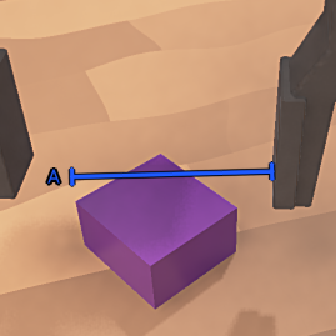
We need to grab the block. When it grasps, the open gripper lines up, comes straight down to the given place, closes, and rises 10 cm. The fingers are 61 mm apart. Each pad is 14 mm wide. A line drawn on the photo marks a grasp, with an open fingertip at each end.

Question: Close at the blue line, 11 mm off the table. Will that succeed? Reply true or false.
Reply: false
